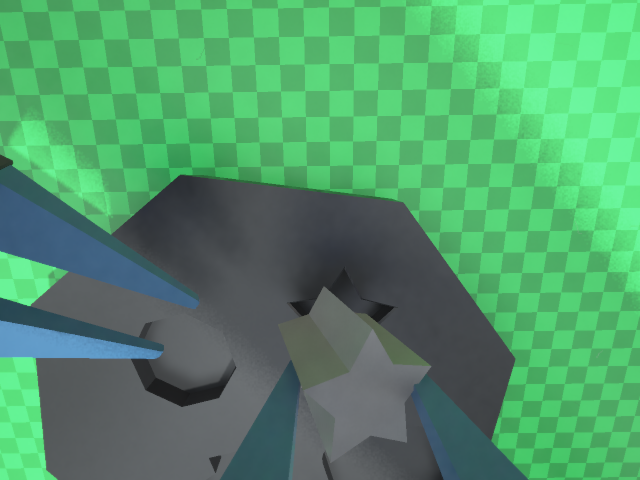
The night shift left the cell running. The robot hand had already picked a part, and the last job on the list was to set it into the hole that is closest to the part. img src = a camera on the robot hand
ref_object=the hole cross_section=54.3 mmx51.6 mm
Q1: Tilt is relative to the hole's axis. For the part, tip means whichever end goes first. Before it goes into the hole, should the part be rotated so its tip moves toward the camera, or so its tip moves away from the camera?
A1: It should be rotated so its tip moves toward the camera.
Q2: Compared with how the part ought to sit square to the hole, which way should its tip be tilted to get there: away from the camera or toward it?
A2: Toward it
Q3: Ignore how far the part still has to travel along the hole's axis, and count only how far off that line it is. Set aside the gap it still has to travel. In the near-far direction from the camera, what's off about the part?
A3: It's too near the camera.
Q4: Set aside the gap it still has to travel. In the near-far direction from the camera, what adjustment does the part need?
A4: Move it farther from the camera.
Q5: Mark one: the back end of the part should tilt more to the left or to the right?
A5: left
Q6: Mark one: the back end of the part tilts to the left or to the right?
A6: right
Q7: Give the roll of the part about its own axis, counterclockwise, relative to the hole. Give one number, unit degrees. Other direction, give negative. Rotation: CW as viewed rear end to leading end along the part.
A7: +2
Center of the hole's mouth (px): (341, 321)
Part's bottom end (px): (324, 333)
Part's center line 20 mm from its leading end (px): (338, 353)
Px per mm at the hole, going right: 1.9
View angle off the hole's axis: 28°
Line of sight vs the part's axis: 30°
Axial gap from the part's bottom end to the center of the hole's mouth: 14.7 mm
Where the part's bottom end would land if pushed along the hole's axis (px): (323, 318)
